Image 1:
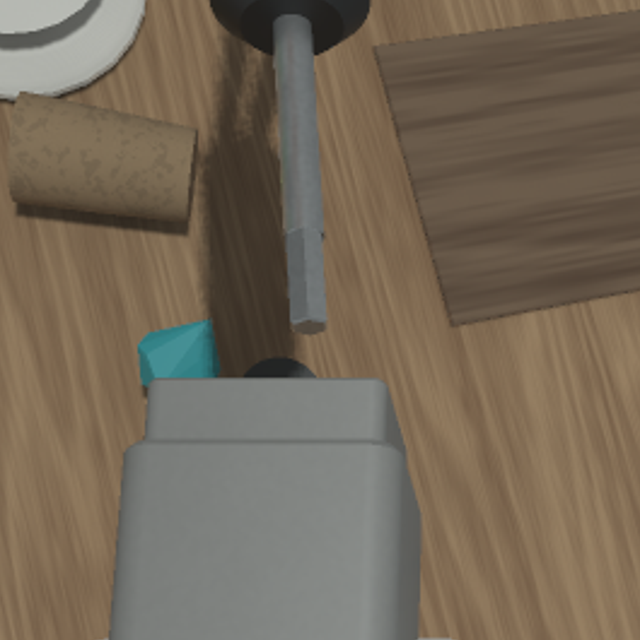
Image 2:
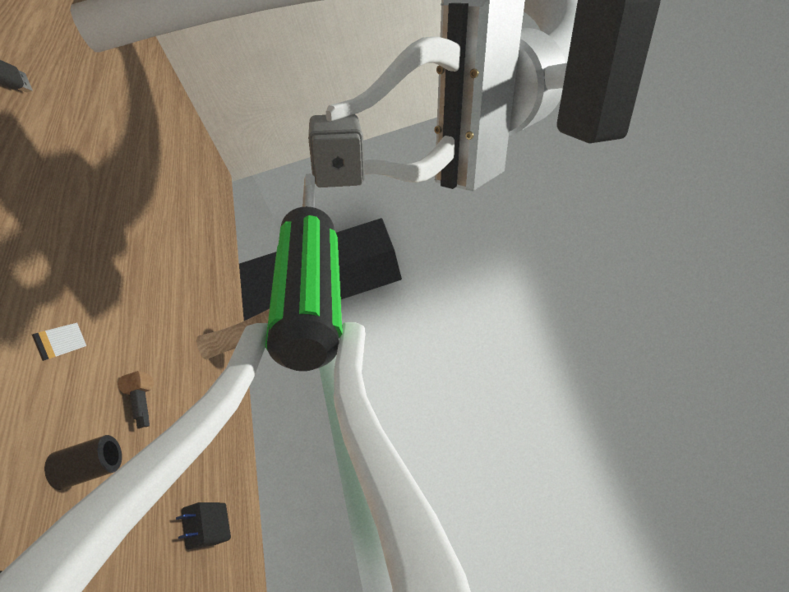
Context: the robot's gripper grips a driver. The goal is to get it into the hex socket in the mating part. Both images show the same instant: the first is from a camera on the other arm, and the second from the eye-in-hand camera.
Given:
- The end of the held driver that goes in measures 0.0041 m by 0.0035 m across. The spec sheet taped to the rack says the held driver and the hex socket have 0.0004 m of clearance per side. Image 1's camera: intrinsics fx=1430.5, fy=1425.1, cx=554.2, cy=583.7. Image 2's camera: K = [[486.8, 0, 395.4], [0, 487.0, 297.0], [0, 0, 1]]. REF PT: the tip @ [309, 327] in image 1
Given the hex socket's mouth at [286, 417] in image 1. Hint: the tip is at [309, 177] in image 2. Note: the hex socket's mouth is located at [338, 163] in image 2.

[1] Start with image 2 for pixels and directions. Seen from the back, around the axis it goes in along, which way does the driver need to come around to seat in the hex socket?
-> Counterclockwise
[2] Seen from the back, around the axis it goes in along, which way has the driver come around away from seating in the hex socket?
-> Clockwise
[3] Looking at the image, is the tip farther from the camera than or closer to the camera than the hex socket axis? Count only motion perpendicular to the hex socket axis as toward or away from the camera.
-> Farther
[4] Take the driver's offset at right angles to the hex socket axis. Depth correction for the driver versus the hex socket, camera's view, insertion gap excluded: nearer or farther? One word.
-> nearer
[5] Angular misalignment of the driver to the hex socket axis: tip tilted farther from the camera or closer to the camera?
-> Closer
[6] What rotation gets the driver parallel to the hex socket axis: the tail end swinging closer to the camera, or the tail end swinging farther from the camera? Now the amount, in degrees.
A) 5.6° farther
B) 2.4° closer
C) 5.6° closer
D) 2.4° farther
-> C
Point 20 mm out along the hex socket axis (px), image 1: [296, 216]
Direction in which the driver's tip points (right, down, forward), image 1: [0.10, 0.96, -0.26]
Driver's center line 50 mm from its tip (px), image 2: [306, 250]
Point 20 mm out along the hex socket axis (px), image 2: [339, 180]
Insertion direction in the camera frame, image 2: [-0.13, -0.55, 0.82]
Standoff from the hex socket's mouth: 13.9 mm
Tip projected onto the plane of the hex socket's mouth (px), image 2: [310, 165]
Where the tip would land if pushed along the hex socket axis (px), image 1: [303, 459]
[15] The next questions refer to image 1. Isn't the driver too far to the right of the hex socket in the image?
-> Yes
